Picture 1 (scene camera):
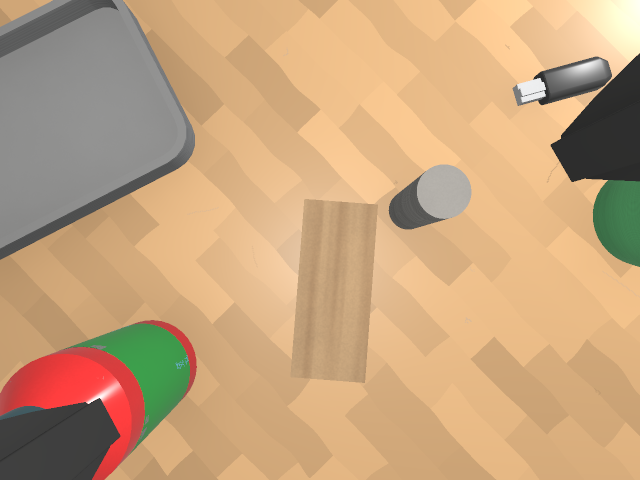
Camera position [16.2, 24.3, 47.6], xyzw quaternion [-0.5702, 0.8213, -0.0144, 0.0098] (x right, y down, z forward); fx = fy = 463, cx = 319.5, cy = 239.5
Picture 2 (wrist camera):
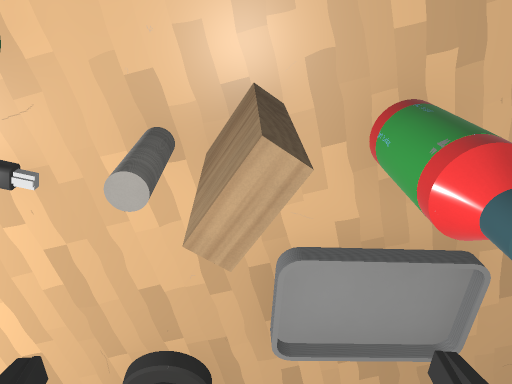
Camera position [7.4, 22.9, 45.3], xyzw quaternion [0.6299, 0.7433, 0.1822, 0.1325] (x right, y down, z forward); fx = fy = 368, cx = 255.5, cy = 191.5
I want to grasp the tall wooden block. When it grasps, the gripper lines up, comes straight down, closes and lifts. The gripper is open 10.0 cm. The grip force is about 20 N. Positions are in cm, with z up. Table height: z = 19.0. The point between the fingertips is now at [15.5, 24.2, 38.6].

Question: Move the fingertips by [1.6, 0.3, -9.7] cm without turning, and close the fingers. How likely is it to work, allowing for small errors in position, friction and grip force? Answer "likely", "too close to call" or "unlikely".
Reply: too close to call

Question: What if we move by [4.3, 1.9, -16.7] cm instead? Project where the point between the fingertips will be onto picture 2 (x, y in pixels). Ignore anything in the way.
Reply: [259, 208]

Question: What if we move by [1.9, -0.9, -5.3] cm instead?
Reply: [213, 282]

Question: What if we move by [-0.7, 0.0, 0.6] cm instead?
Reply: [246, 366]

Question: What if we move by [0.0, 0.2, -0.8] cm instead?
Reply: [248, 340]

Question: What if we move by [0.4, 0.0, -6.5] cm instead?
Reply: [240, 238]

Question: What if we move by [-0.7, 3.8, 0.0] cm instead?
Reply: [388, 359]
